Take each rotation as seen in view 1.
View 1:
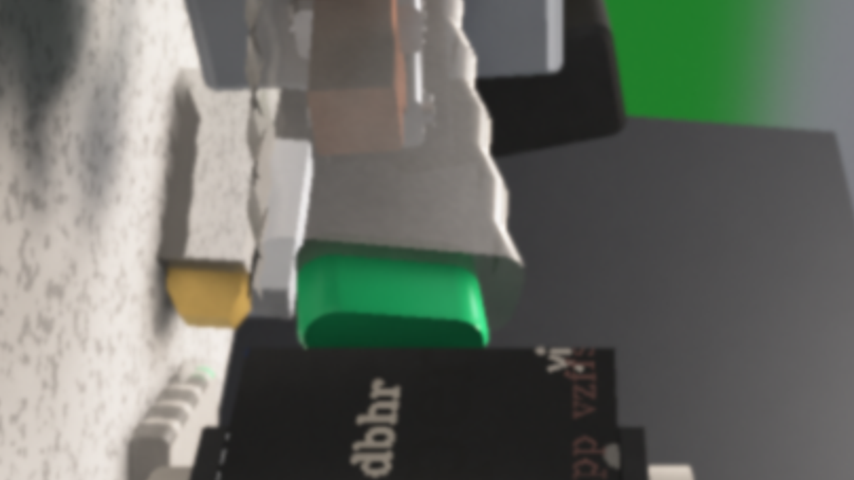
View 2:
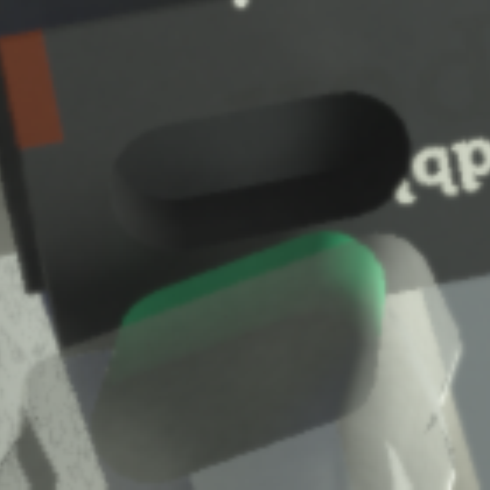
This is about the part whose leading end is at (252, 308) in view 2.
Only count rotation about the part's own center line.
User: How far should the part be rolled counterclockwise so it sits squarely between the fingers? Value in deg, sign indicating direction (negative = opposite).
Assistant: 15

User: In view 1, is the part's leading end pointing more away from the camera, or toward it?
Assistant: Toward

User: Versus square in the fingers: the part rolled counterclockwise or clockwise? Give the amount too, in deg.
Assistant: Clockwise, 15 degrees
